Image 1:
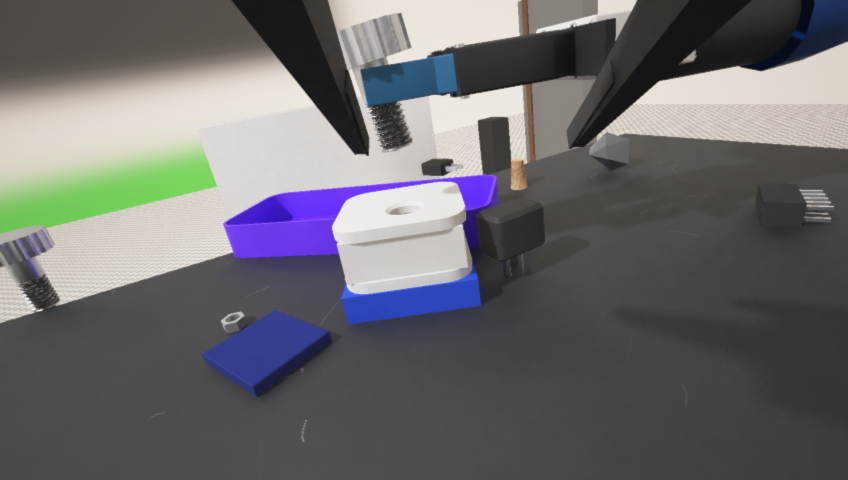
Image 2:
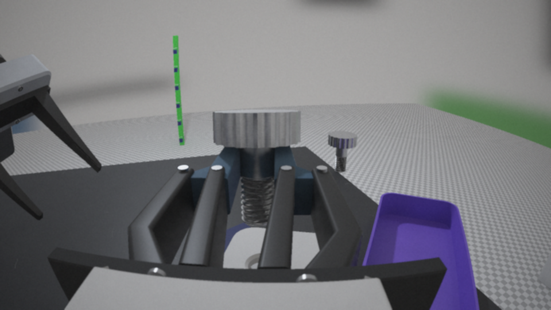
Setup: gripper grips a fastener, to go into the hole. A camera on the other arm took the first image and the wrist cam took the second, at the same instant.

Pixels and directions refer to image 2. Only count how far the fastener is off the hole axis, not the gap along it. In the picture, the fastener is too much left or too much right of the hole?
Too much left

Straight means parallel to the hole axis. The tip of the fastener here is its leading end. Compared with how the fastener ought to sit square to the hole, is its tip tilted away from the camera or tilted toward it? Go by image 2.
Toward it

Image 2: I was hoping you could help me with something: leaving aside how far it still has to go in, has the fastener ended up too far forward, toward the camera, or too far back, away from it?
forward

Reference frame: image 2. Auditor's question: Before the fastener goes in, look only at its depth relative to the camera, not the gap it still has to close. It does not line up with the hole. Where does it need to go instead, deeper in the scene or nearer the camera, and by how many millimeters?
Deeper in the scene, 2 mm
